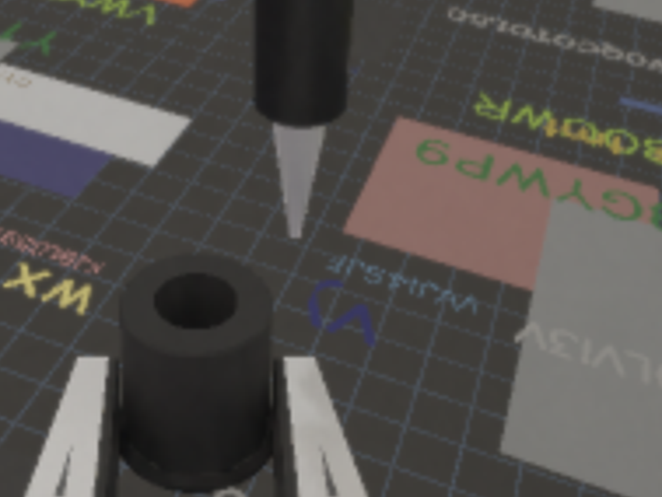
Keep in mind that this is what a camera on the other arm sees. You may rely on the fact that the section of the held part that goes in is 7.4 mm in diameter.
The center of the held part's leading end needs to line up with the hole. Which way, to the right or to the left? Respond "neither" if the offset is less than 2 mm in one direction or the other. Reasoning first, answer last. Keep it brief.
Tip at [294, 234], hole at [196, 300]
Gap along the axis ≈ 6.8 mm
Pushed straight in, it lands at [292, 274]
Its miss has a component of 96.1 px to the right
Scale that way ≈ 7.45 px/mm
Offset = 96.1 / 7.45 = 12.9 mm
So: left
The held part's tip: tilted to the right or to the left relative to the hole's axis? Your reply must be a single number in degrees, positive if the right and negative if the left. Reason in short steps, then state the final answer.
Tip at [294, 234]
30 mm back along its center line: [302, 36]
If it were straight, that would be at [304, 36]
The difference has a component of 2.1 px to the left
At about 8.25 px/mm, that's 2.1 / 8.25 = 0.3 mm
Its back end leans asin(0.3 / 30) = 1° that way, so its tip points to the right
So: 1
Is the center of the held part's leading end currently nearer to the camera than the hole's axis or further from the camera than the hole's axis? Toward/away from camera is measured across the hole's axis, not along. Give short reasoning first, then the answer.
Tip at [294, 234], hole at [196, 300]
Gap along the axis ≈ 6.8 mm
Pushed straight in, it lands at [292, 274]
Its miss has a component of 29.2 px further from the camera
Scale that way ≈ 4.9 px/mm
Offset = 29.2 / 4.9 = 6.0 mm
So: further
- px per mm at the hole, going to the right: 7.5
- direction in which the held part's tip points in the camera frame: [0.01, 0.88, 0.47]
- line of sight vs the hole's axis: 49 degrees
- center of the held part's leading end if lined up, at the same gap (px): [196, 259]
